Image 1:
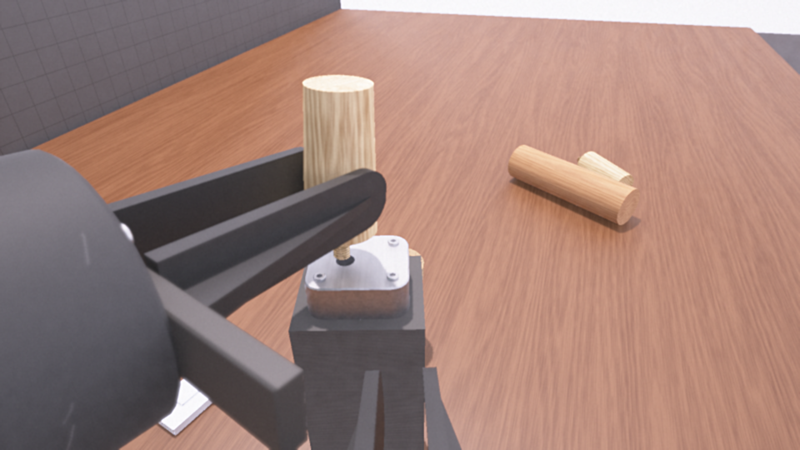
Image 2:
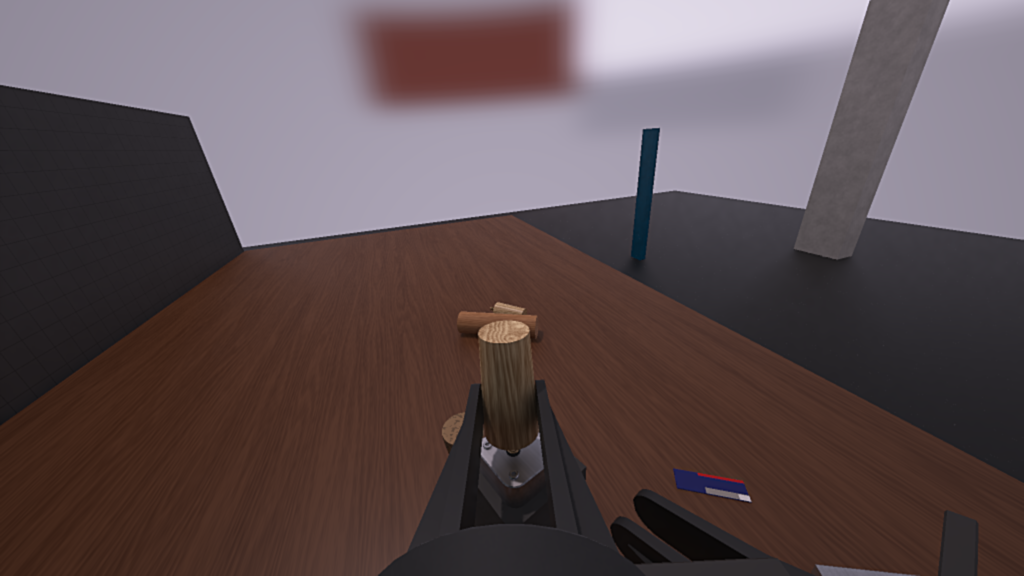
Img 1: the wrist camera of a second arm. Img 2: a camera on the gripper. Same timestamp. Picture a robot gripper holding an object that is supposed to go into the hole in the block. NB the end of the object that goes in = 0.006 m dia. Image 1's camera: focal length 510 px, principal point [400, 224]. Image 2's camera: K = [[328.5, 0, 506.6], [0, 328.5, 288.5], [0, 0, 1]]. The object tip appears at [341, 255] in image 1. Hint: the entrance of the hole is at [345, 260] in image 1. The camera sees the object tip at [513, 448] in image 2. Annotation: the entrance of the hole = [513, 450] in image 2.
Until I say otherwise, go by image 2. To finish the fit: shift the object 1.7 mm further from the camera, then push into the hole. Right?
Not yet. Swing the object's top 6° nearer to the camera, pivoting on its leading end. Then make that move, and guide it straight in.
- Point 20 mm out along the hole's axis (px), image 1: [340, 212]
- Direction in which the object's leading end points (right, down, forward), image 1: [-0.04, 0.88, 0.47]
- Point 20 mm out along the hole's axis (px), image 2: [510, 418]
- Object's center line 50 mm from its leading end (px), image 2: [505, 351]
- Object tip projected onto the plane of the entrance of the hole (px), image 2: [513, 453]
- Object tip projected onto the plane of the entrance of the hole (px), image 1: [342, 262]
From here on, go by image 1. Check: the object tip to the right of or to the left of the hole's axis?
Left
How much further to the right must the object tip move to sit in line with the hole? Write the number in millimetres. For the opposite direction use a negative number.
1.1
